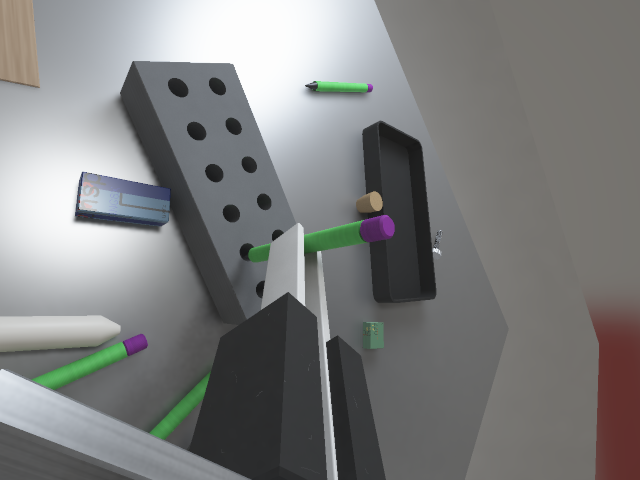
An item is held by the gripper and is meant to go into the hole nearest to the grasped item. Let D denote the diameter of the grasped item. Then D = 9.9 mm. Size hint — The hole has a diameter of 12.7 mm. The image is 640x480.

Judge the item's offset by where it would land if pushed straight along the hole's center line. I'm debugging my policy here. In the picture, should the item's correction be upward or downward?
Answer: Upward
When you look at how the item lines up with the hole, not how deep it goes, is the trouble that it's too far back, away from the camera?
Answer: No
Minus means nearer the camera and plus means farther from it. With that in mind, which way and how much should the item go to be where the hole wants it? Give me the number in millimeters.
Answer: +4 mm
